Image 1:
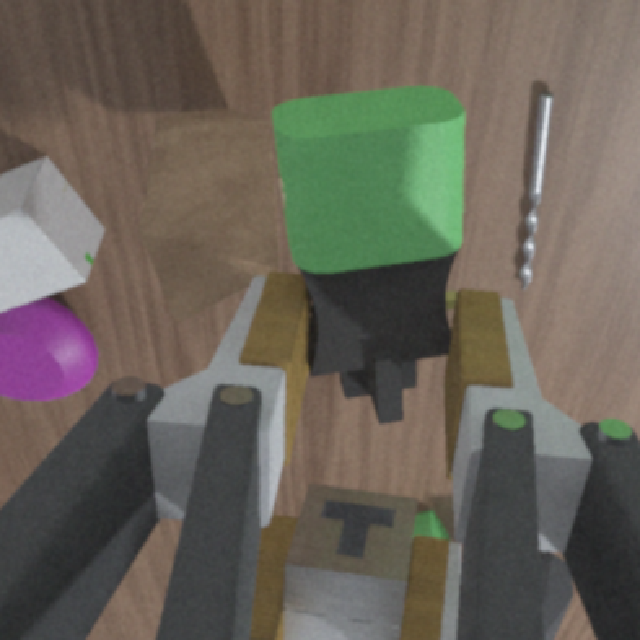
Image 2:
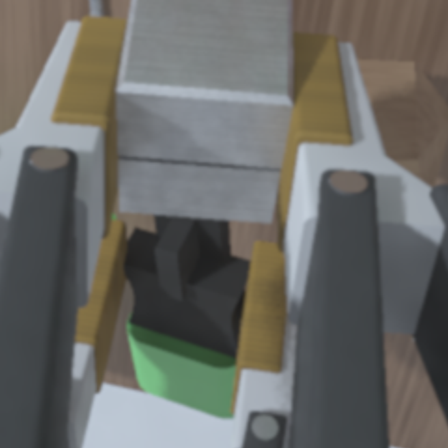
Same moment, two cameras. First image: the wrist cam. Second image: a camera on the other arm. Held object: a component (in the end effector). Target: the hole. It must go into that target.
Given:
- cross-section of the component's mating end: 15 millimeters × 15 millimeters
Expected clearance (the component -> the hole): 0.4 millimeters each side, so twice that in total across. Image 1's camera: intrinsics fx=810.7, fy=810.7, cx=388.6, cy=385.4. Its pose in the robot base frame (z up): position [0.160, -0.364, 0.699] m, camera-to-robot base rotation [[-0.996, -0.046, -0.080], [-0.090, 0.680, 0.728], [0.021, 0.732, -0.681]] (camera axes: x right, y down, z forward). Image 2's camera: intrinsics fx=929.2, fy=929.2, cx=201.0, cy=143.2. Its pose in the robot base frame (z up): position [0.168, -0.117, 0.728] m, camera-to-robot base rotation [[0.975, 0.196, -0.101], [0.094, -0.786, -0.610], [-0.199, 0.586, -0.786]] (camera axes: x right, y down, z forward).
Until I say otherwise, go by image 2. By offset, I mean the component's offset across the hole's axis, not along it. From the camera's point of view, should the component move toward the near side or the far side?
Toward the near side.

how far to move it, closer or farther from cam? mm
closer, 7 mm

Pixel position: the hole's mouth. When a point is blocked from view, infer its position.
(199, 158)

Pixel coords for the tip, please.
(180, 224)

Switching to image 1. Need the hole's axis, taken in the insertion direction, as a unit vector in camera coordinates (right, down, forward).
[-0.08, 0.82, 0.57]

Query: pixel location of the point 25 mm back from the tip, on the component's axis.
(377, 292)

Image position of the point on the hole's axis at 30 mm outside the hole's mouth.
(364, 417)

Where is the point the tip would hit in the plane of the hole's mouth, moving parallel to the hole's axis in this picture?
(372, 508)

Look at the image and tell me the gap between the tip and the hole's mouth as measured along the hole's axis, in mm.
29

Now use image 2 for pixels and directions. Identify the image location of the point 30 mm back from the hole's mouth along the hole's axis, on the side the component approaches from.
(192, 255)

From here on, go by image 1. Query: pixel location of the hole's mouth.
(355, 529)

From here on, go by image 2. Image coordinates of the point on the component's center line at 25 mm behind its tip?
(189, 296)

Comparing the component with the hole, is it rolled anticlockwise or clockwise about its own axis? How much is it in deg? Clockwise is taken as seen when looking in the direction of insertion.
19.1 deg anticlockwise

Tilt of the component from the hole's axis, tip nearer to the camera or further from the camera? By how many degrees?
4.1 deg further

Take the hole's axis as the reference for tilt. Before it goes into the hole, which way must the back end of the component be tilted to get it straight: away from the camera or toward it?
The back end must be tilted 4.1° away from the camera.

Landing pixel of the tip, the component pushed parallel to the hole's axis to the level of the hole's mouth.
(186, 127)

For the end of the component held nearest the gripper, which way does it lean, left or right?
right

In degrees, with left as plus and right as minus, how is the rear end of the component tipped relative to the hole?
-6.5°

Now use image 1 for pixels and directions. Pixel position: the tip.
(383, 400)

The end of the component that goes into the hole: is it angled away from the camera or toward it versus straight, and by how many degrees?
Away from the camera, 3.4°

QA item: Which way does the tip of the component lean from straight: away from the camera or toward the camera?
The tip leans 3.4° away from the camera.
